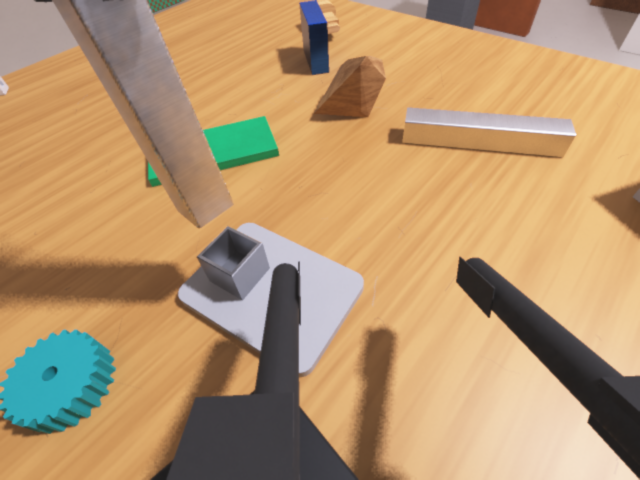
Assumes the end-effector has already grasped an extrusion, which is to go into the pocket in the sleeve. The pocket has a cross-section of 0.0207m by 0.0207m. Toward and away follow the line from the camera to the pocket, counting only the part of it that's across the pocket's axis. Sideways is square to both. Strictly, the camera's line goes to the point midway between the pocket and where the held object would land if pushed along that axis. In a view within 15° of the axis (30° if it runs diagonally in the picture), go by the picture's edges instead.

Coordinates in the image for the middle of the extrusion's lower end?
(205, 207)
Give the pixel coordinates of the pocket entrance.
(229, 249)
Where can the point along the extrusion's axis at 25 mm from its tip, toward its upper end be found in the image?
(183, 163)
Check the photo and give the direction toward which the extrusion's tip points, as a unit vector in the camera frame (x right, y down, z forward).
[0.14, 0.66, 0.74]
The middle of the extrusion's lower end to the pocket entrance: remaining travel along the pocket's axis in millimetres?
30.6 mm
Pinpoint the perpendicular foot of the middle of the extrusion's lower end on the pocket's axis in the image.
(212, 209)
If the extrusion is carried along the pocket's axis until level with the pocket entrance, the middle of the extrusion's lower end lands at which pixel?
(223, 247)
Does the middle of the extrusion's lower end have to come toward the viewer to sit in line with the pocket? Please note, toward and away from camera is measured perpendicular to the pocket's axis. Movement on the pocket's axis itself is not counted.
Yes
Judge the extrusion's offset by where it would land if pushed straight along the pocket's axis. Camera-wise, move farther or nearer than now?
Nearer
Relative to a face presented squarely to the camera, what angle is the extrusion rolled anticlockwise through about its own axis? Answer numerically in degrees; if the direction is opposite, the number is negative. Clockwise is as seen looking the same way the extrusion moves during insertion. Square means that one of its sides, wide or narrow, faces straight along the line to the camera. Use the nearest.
16
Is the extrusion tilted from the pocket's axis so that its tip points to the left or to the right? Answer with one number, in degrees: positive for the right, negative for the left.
3
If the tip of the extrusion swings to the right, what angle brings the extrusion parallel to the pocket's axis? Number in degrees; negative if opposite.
-3
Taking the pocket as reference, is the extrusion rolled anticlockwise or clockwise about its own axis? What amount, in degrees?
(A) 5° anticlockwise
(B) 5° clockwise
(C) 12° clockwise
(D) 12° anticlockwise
C
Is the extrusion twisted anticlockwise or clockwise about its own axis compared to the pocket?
Clockwise
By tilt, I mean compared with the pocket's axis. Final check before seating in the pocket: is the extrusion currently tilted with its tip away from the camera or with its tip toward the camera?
It is tilted with its tip 5° toward the camera.
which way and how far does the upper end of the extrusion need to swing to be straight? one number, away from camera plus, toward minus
-5°
